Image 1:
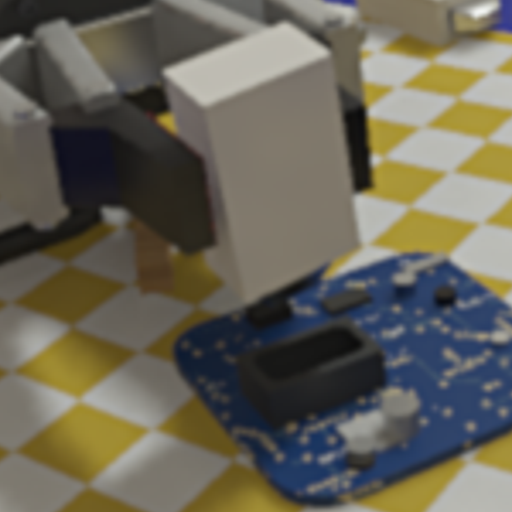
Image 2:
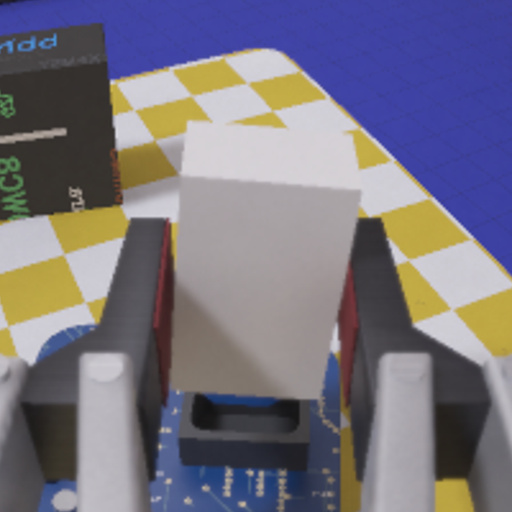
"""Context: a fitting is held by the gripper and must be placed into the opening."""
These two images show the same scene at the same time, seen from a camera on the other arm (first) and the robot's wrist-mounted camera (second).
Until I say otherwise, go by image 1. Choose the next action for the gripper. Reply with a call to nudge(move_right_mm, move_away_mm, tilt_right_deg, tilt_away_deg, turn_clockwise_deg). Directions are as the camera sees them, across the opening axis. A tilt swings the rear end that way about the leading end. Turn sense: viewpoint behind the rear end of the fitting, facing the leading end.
nudge(2.0, -5.4, 3, 6, 3)
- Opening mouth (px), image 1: (309, 352)
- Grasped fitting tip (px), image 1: (290, 289)
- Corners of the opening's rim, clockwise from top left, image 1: (248, 357), (343, 322), (370, 347), (273, 384)
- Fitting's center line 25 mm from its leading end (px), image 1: (269, 182)
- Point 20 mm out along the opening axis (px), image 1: (298, 264)
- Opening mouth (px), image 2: (245, 410)
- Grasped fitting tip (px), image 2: (241, 394)
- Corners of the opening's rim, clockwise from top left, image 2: (194, 387), (300, 391), (298, 434), (188, 429)
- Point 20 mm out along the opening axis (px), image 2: (244, 339)
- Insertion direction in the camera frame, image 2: [0.00, 0.74, 0.68]
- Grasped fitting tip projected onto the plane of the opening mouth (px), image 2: (242, 433)
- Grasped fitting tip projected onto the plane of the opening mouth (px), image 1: (297, 338)
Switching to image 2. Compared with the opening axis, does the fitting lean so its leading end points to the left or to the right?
Left
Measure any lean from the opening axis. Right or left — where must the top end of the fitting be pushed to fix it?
It must be pushed to the left.
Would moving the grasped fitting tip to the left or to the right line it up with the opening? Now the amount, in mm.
0.8 mm right
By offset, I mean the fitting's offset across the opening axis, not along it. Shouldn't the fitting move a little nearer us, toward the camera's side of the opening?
No
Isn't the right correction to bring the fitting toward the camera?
No
